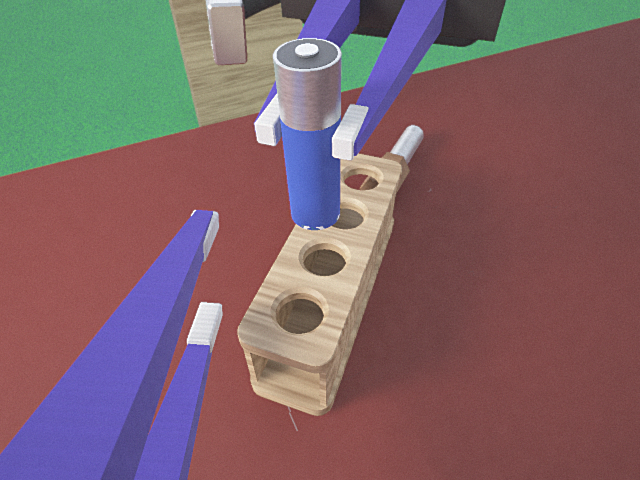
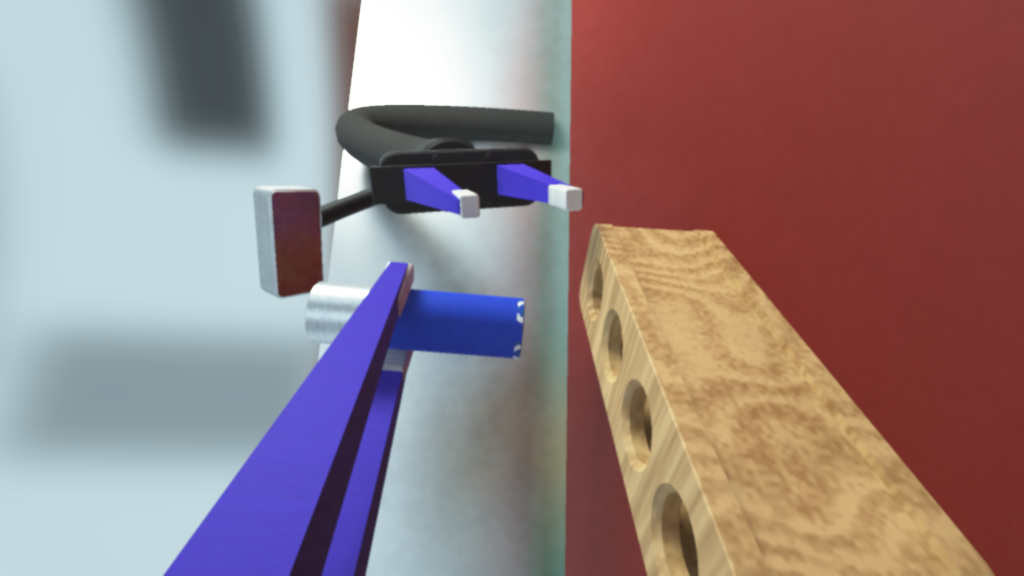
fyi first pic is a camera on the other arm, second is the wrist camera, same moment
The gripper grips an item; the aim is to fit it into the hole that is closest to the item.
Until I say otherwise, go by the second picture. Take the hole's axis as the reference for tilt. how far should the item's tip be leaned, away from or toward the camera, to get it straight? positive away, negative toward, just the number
+2°
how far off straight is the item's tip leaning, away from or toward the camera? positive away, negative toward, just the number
-2°
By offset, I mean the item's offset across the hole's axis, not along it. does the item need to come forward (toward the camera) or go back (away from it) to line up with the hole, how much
forward, 1 mm
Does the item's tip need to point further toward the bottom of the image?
No
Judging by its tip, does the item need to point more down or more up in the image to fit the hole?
up
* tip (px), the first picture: (315, 212)
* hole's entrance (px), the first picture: (324, 256)
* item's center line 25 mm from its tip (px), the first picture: (313, 167)
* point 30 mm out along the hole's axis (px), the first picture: (324, 210)
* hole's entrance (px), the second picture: (611, 345)
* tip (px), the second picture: (521, 328)
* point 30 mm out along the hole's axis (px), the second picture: (526, 342)
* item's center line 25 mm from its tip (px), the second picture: (449, 322)
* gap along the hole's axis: 32 mm
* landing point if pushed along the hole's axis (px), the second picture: (610, 332)
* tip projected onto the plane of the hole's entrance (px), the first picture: (316, 260)
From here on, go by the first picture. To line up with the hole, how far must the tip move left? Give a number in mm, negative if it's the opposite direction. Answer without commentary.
-4
